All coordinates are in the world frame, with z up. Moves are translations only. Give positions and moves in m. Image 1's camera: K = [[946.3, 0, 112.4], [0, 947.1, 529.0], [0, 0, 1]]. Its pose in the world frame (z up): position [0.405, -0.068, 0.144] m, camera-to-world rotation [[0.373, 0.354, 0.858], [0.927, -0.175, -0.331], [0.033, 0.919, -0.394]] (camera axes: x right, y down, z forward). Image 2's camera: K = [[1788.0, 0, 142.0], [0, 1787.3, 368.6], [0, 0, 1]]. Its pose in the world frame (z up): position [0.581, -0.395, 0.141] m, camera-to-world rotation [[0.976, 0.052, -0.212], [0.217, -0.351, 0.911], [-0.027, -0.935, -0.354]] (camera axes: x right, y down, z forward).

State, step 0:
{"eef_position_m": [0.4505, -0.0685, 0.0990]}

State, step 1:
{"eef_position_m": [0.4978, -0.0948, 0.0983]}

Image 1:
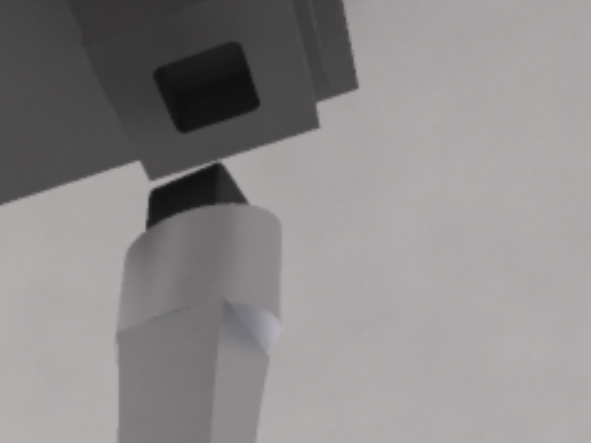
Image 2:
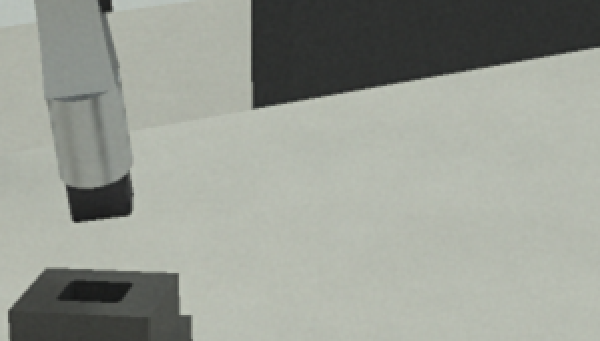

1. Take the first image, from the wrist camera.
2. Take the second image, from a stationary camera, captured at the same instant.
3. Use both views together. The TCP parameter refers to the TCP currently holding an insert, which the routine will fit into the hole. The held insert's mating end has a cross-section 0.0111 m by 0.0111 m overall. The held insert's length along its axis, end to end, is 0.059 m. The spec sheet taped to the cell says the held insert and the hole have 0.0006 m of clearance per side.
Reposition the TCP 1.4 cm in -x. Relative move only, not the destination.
[-0.0140, 0.0000, 0.0000]
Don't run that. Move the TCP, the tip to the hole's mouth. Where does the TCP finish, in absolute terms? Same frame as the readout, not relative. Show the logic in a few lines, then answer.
Now at [0.4978, -0.0948, 0.0983]
Move by [-0.0028, 0.0026, -0.0167]
x: 0.4978 - 0.0028 = 0.4950
y: -0.0948 + 0.0026 = -0.0922
z: 0.0983 - 0.0167 = 0.0816
Final answer: [0.4950, -0.0922, 0.0816]
